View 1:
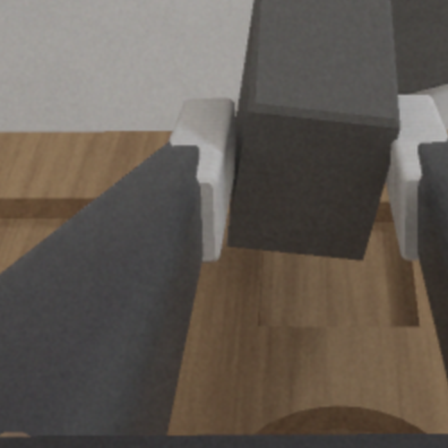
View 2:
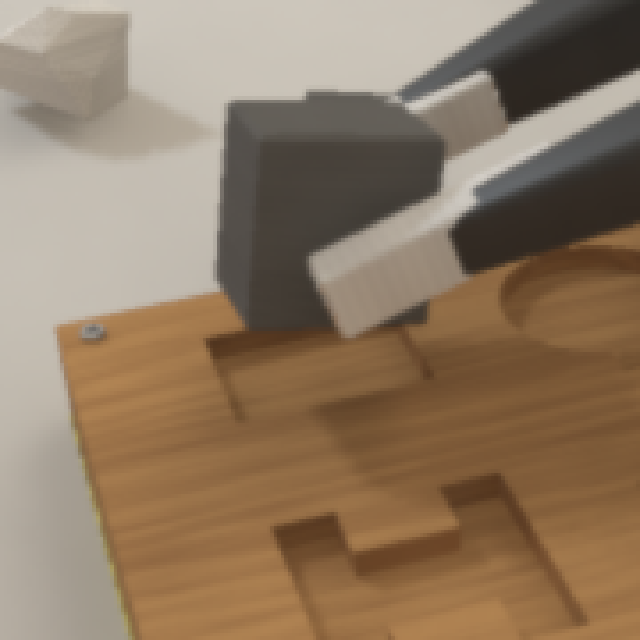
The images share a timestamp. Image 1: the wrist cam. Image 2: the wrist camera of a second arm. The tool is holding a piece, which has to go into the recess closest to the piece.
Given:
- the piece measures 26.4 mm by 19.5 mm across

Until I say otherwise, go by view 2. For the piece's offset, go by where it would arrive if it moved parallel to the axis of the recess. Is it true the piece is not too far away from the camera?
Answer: Yes
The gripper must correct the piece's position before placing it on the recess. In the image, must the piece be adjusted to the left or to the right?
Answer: To the left
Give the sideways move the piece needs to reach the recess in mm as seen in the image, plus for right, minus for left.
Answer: -1.0 mm
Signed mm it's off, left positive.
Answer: -1.0 mm
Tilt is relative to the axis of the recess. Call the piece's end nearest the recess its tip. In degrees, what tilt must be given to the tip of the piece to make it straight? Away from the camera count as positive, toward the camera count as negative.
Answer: +11°
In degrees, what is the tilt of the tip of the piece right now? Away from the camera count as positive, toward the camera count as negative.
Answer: -11°
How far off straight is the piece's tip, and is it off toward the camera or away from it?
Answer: 11°, toward the camera
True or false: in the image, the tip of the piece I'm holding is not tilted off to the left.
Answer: False
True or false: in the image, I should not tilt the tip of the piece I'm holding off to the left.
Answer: True
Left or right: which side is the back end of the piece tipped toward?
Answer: Right
